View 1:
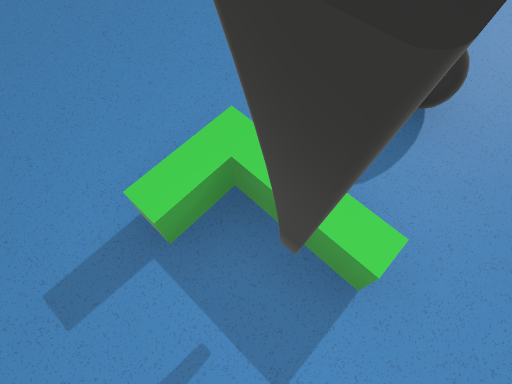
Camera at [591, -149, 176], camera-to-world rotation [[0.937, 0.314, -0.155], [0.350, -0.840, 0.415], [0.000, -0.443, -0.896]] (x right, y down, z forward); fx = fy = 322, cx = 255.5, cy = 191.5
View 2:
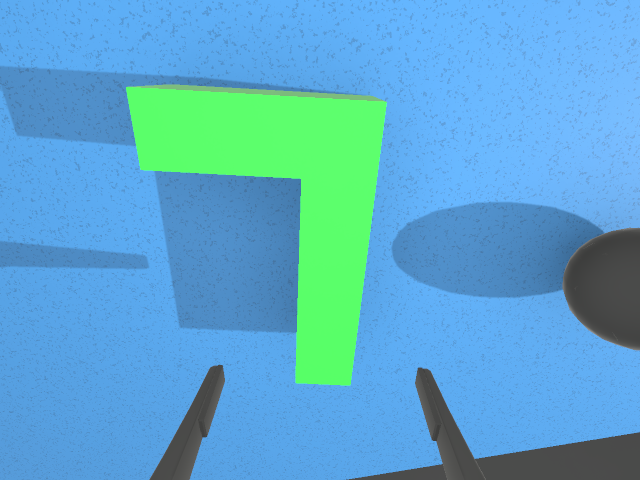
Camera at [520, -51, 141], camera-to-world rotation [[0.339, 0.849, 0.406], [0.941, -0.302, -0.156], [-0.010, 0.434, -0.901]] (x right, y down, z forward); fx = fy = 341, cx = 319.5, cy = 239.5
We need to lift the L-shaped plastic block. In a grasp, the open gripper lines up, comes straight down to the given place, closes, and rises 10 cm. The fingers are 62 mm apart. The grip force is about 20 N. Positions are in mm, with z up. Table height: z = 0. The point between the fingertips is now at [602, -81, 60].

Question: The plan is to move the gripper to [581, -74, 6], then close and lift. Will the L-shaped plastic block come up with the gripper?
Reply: Yes

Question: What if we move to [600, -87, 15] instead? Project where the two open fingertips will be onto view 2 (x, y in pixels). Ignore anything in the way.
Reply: [238, 292] and [377, 294]

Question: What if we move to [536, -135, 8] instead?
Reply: [66, 192] and [218, 194]

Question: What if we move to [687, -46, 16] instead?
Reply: [380, 401] and [497, 403]
